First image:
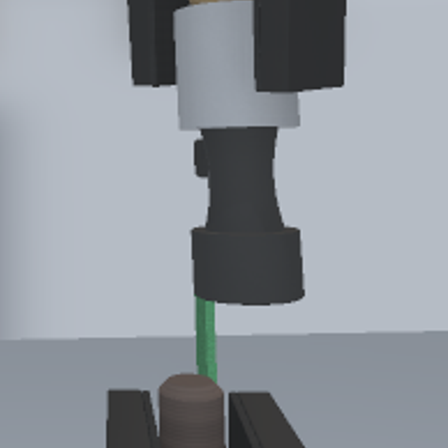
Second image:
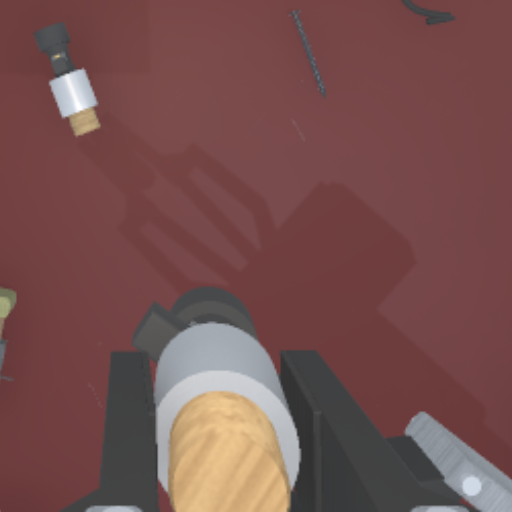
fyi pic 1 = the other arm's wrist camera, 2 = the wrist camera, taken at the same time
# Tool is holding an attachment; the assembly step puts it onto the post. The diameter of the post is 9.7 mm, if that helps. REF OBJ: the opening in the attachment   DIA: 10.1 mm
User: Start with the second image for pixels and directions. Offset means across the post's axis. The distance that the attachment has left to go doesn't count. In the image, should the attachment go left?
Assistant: No
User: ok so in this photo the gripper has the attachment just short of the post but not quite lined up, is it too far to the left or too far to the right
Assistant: too far to the left
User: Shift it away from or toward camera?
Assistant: Away
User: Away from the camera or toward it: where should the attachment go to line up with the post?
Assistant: Away from it
